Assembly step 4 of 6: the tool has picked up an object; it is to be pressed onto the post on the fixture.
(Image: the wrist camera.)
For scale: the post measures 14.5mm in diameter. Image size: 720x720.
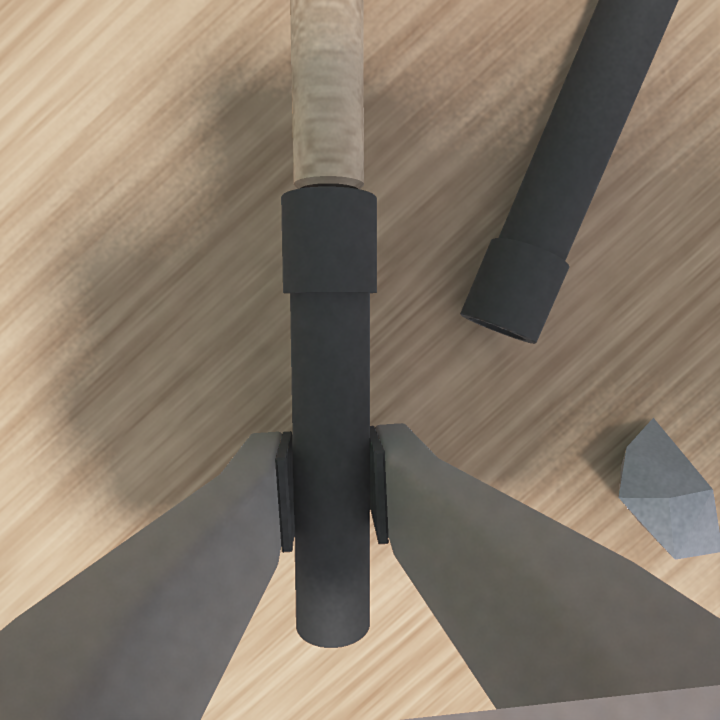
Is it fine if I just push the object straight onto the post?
Yes. It's lined up and straight, so slide it straight on.
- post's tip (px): [329, 190]
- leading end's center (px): [329, 197]
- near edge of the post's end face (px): [329, 183]
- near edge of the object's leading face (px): [329, 186]
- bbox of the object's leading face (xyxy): [281, 186, 376, 206]
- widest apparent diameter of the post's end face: 59 px
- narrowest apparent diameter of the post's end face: 13 px
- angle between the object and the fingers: 89°
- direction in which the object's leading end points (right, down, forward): [0.00, -0.99, -0.11]
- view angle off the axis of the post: 78°
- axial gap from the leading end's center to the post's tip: 1 mm
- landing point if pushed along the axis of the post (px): [329, 190]
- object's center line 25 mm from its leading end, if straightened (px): [330, 318]
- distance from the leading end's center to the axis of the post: 0 mm
